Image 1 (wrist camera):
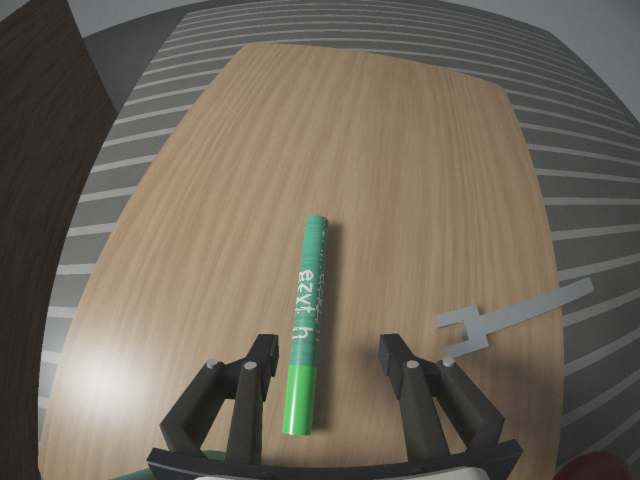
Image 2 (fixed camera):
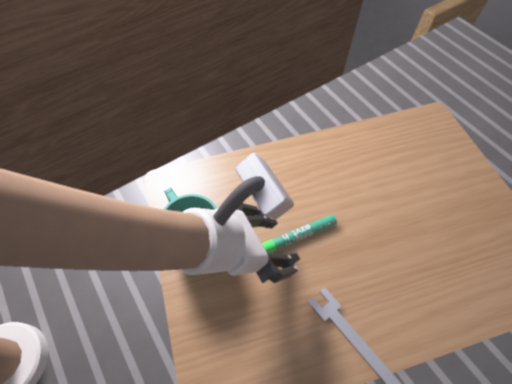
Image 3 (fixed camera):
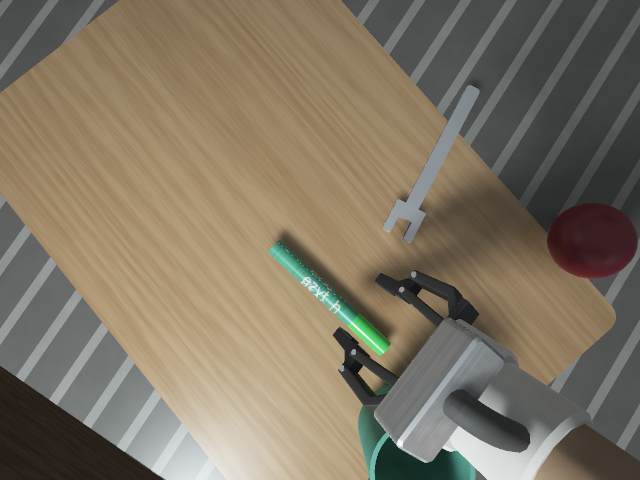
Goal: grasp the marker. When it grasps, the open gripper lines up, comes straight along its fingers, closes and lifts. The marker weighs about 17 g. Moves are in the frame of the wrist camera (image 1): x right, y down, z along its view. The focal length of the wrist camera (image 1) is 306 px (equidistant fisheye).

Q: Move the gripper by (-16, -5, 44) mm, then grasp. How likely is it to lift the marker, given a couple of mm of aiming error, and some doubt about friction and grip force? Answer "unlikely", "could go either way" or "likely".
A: likely

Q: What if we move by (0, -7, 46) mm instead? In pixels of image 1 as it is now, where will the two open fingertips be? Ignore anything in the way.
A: (288, 309) and (365, 309)

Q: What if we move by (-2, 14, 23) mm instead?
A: (281, 354) and (366, 354)
